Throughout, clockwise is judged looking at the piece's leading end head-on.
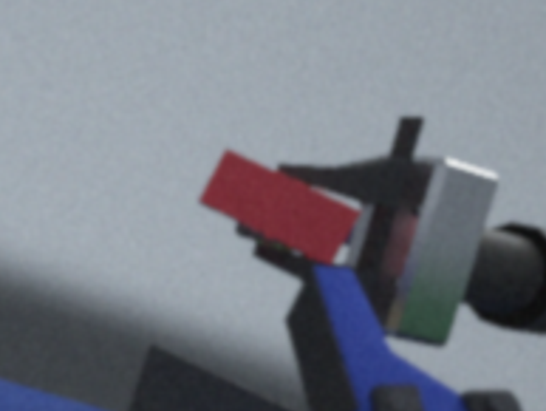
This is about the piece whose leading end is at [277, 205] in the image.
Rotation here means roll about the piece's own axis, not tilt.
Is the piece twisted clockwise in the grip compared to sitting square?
yes
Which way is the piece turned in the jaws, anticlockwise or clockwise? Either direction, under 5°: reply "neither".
clockwise
